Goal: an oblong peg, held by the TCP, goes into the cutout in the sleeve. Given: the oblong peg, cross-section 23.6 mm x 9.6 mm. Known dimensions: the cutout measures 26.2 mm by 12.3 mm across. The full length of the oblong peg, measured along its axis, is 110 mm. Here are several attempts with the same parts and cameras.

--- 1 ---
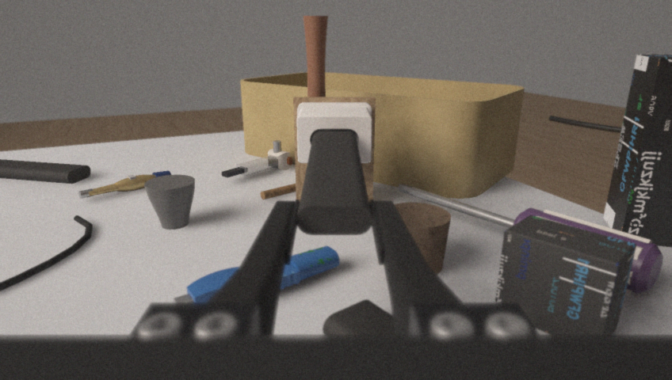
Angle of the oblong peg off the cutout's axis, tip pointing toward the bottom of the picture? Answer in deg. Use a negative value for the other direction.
0
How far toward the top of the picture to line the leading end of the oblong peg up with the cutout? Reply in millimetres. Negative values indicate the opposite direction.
0.0
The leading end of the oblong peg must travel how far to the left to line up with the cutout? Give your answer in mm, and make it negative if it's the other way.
0.0
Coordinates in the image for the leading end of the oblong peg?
(334, 140)
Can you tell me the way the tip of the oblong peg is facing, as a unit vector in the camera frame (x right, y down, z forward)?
[0.00, -0.33, 0.94]

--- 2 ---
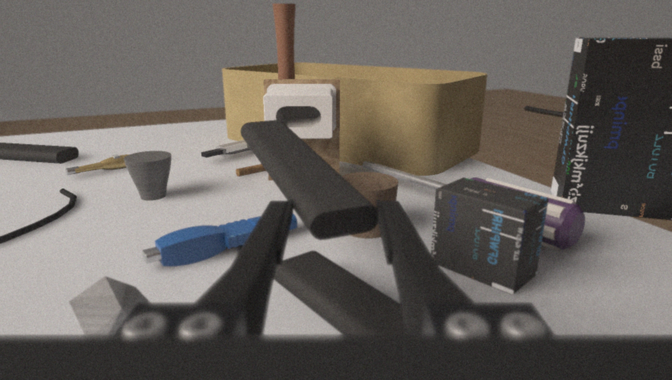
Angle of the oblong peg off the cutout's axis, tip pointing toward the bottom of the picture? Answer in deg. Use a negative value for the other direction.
-4
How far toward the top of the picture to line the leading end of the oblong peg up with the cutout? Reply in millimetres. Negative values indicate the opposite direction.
0.9
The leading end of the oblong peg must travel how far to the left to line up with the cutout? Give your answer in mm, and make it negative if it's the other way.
-15.6
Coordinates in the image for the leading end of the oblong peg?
(263, 130)
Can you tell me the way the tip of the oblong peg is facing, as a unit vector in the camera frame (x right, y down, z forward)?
[-0.37, -0.37, 0.85]
